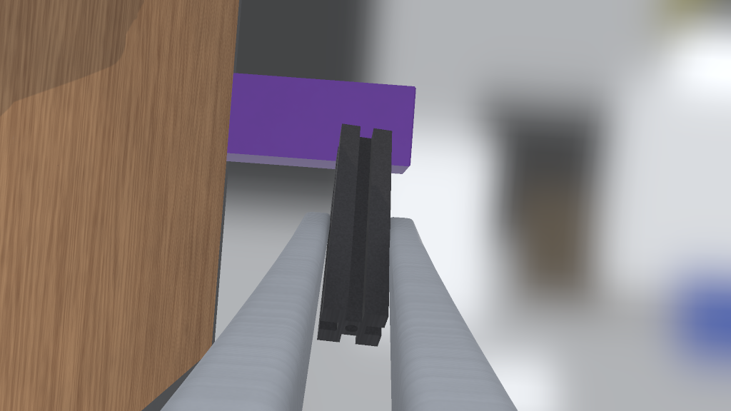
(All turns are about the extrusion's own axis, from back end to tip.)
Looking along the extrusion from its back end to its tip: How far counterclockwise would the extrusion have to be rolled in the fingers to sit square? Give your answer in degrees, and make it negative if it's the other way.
6
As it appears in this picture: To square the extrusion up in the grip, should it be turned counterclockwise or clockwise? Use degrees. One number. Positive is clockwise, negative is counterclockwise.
-6
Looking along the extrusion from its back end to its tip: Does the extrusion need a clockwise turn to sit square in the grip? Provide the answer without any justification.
no
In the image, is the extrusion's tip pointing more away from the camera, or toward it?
away
